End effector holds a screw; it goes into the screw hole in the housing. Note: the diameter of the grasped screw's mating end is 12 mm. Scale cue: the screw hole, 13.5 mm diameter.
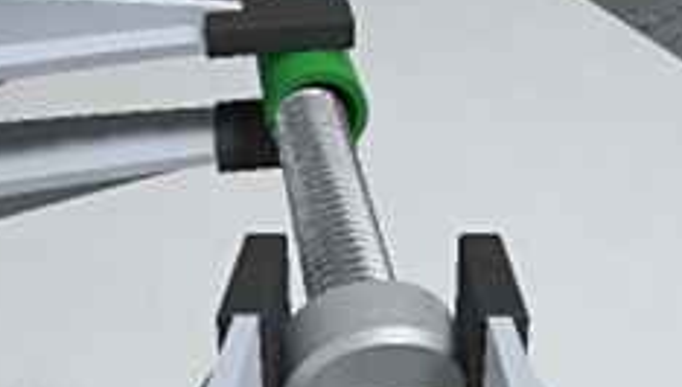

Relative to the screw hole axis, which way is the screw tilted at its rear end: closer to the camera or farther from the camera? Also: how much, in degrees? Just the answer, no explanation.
2.9° farther
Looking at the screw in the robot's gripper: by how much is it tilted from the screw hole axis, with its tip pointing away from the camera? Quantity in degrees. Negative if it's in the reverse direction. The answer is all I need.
-2.9
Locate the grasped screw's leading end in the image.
[308, 117]
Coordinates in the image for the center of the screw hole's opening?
[318, 116]
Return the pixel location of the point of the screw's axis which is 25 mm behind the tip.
[330, 206]
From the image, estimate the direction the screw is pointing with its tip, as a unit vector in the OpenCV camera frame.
[-0.20, -0.66, 0.73]
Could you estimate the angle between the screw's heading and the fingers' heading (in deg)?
21.2
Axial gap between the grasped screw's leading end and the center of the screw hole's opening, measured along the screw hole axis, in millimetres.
0.4 mm
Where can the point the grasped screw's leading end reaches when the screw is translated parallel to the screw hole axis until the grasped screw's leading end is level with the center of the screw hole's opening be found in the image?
[308, 116]
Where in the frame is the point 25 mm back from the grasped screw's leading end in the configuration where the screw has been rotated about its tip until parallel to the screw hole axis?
[330, 199]
